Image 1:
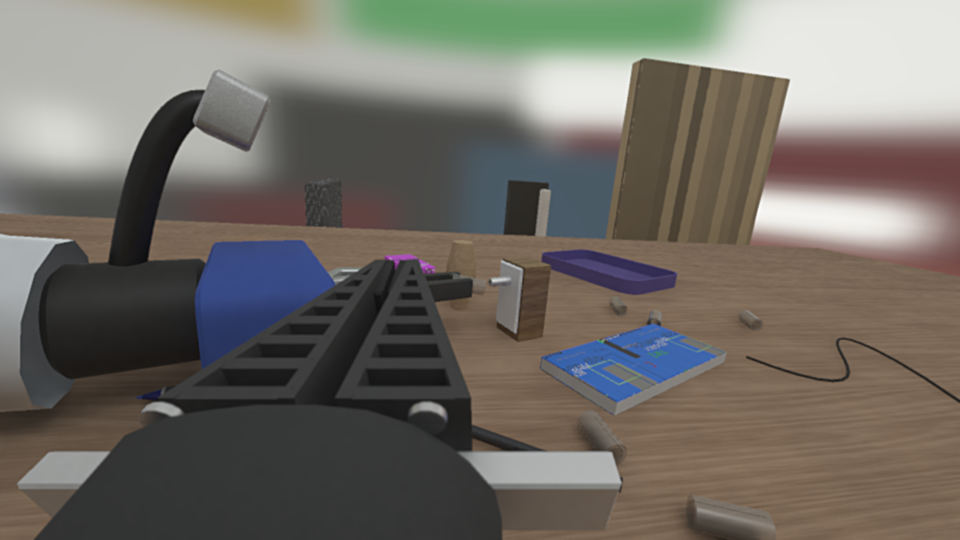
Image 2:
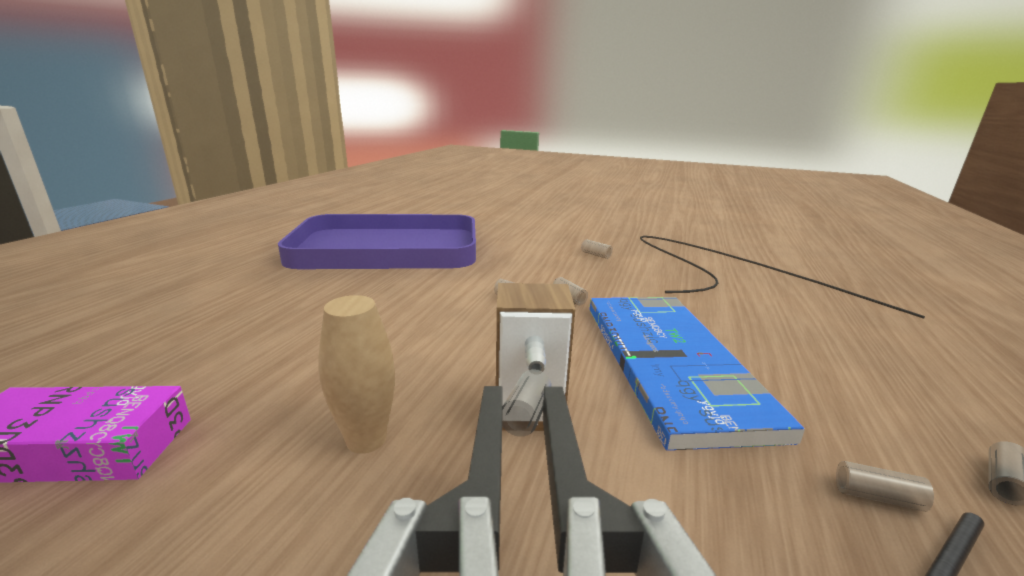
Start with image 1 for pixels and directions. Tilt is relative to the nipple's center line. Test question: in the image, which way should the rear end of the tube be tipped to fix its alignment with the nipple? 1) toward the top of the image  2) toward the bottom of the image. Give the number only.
2
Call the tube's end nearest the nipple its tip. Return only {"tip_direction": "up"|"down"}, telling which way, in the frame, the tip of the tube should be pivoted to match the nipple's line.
{"tip_direction": "up"}
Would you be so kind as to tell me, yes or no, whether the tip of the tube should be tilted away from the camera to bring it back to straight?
Yes
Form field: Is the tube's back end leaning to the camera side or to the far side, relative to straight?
The back end leans 10° to the far side.
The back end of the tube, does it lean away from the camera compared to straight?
Yes
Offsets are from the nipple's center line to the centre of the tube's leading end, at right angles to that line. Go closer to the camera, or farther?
Closer.
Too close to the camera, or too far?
Too far.
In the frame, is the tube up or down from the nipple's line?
It's down from the line in the frame.
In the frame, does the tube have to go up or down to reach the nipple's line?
It has to go up in the frame.
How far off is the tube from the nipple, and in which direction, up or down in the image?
3.3 mm down
